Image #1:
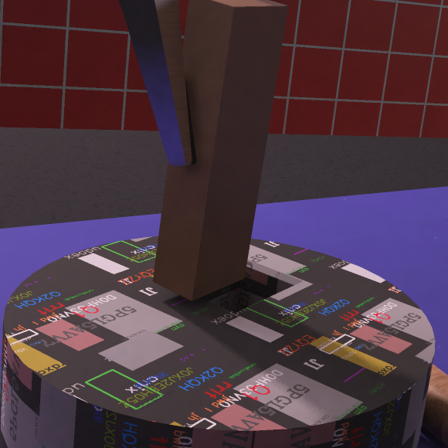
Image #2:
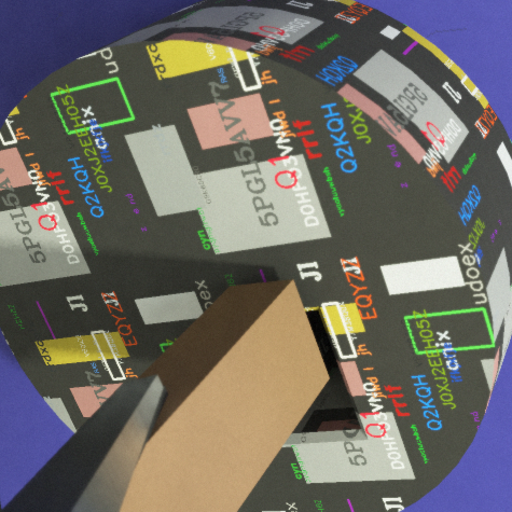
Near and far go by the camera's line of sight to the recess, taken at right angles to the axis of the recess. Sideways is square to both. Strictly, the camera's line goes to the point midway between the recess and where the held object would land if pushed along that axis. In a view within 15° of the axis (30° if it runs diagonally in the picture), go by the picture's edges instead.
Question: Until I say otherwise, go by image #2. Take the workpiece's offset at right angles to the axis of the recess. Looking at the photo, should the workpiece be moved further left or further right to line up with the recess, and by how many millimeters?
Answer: Further right, 7.0 mm

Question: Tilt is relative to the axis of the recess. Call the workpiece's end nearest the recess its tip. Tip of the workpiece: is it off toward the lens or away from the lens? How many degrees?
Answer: Toward the lens, 2°

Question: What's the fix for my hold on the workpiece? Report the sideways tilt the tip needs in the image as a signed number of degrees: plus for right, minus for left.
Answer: -2°

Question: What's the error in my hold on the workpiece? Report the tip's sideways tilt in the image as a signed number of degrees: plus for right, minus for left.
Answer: 2°

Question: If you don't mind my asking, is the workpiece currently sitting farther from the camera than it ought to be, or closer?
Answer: closer

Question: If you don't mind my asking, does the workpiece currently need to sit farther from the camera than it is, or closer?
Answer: farther
